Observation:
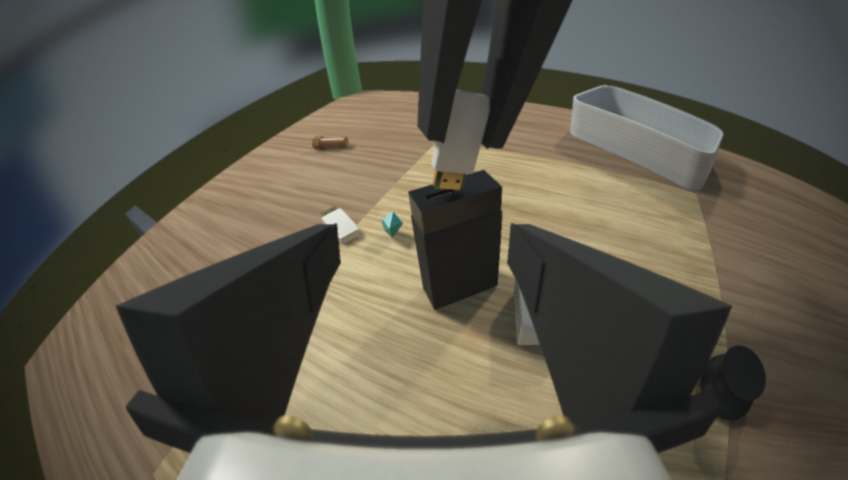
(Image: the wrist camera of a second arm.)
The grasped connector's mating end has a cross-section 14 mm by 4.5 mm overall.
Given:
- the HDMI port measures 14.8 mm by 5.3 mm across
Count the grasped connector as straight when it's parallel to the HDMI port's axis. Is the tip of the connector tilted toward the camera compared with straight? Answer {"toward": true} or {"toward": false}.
{"toward": true}
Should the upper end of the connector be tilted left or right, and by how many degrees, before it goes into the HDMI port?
Left, 16 degrees
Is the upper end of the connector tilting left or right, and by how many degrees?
Right, 16 degrees
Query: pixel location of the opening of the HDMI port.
(441, 194)
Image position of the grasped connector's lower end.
(448, 187)
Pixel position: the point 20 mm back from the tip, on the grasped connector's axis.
(457, 146)
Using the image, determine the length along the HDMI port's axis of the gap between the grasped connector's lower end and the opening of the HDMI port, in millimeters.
4
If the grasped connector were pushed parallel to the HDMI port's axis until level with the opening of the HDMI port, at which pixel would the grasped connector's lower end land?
(448, 194)
